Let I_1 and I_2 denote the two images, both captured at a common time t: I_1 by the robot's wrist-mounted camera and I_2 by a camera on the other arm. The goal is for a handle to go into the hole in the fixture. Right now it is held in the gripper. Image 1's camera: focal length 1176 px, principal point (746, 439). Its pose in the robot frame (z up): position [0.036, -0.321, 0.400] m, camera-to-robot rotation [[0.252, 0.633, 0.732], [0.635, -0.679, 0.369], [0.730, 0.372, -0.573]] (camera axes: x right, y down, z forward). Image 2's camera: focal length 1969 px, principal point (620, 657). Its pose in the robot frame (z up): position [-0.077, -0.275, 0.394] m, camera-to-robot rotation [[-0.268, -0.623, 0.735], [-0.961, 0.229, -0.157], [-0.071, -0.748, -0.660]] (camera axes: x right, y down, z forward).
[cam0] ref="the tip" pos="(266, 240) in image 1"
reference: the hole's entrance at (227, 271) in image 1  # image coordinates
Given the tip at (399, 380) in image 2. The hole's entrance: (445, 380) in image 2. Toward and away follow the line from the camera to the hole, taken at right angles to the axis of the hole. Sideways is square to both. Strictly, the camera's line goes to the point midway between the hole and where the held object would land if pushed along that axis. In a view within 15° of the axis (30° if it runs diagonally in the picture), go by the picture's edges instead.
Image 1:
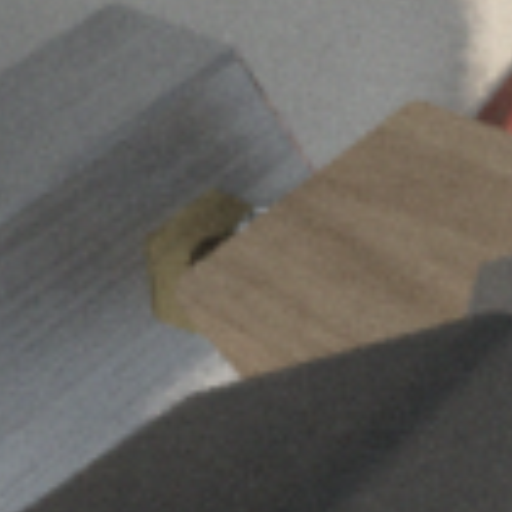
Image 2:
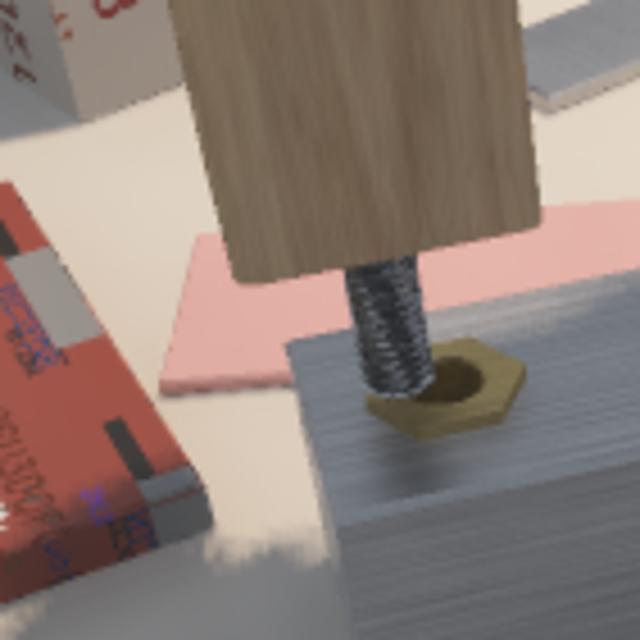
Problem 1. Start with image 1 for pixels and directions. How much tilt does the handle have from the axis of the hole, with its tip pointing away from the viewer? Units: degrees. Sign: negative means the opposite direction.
0
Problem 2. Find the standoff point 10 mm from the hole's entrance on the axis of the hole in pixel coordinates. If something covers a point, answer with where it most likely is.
(272, 298)
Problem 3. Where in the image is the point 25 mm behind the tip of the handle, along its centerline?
(391, 308)
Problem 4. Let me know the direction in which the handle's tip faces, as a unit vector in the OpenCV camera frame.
[-0.73, -0.37, 0.57]
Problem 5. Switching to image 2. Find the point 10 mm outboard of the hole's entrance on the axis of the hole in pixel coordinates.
(433, 300)
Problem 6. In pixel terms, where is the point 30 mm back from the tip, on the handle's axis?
(355, 120)
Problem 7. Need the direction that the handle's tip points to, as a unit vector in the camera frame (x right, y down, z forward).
[0.07, 0.75, 0.66]
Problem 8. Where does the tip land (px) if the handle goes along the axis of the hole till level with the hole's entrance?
(402, 395)
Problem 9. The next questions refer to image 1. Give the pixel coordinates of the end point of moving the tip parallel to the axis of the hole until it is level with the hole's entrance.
(257, 235)
